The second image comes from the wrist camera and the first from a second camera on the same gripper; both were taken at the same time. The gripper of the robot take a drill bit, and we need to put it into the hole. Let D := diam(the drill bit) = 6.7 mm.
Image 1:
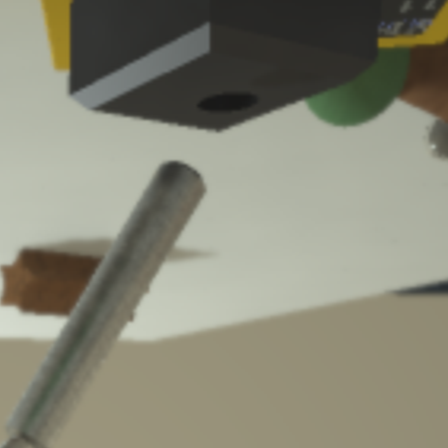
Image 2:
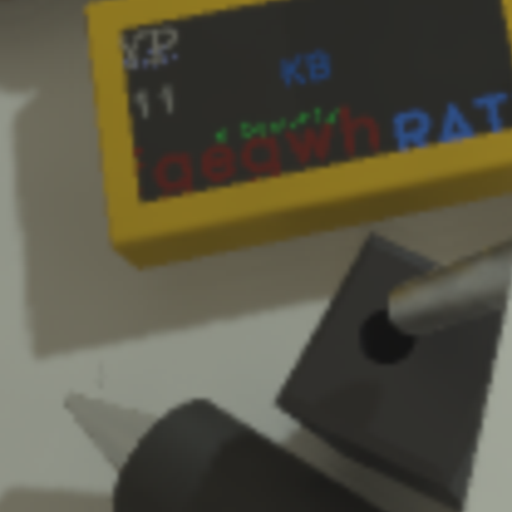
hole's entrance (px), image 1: (228, 102)
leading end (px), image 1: (184, 175)
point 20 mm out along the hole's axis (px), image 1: (218, 278)
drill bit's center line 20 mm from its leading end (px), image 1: (99, 317)
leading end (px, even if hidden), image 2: (413, 308)
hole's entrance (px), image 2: (387, 336)
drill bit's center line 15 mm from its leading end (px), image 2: (461, 290)
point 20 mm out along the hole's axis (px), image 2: (352, 293)
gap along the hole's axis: 8 mm
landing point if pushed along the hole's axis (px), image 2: (424, 324)
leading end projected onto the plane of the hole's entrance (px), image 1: (188, 106)
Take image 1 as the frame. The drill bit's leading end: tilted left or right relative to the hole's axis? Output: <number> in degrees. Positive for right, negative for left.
28
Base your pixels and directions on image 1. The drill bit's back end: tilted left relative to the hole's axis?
yes
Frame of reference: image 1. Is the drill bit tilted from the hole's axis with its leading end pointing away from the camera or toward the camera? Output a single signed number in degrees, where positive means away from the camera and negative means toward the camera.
15
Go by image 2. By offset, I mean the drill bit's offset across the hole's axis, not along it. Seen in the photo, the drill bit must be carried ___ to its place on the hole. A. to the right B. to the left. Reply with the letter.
B
